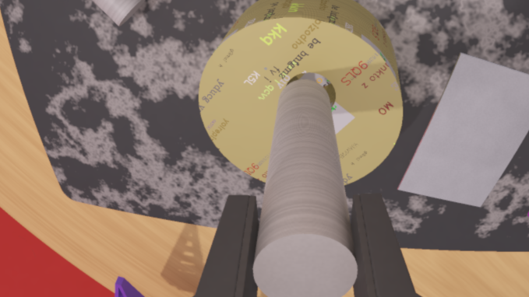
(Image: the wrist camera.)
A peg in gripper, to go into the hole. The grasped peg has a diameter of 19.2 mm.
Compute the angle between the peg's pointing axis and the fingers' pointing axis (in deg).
7
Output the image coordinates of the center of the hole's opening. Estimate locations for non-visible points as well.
(310, 95)
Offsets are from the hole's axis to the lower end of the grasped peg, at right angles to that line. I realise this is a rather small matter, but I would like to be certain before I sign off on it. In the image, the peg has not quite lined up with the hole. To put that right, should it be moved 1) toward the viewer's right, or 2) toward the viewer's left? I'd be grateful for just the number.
1
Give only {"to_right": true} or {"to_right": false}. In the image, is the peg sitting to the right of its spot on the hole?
{"to_right": false}
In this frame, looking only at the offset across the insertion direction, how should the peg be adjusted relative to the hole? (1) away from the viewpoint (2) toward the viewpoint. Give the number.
1
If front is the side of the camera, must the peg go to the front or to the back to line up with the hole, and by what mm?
To the back, 1.1 mm.
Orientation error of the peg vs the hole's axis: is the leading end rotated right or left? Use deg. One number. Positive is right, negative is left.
-5
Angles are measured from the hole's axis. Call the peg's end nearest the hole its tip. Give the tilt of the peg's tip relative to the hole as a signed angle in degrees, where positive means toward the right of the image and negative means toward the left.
-5°
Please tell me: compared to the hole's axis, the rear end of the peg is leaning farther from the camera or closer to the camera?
Closer
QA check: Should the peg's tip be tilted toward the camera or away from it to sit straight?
The tip should be tilted 13° toward the camera.
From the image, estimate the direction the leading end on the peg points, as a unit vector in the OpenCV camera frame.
[0.00, -0.35, 0.94]
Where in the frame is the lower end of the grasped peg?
(304, 103)
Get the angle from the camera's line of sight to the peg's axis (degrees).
20
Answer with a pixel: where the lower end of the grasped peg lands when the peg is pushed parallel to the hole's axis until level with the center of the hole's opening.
(306, 92)
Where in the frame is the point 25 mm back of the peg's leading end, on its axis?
(304, 131)
